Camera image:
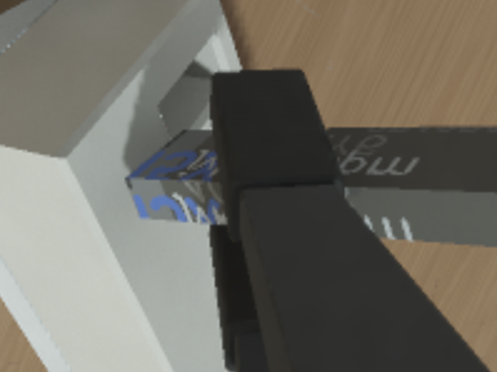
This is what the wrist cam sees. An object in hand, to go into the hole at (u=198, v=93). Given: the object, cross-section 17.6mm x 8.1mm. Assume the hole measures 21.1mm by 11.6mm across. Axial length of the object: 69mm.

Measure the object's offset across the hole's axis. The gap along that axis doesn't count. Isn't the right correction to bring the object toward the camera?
No
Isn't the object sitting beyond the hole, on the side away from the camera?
No
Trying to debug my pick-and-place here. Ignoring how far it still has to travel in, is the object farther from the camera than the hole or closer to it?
Closer
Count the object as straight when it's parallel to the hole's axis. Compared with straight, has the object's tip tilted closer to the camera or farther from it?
Farther from the camera.
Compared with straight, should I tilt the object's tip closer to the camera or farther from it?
Closer to the camera.
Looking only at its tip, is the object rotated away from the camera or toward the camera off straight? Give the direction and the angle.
Away from the camera, 9°
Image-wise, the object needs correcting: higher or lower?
Higher
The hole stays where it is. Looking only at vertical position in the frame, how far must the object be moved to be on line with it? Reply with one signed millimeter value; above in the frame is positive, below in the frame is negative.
+16 mm
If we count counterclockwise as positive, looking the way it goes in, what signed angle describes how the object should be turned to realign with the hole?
14°
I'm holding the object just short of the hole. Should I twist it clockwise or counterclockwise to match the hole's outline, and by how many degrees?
Counterclockwise, 14 degrees.
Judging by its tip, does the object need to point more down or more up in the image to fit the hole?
up
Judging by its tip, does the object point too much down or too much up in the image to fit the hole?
down
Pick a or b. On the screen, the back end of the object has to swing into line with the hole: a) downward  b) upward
a
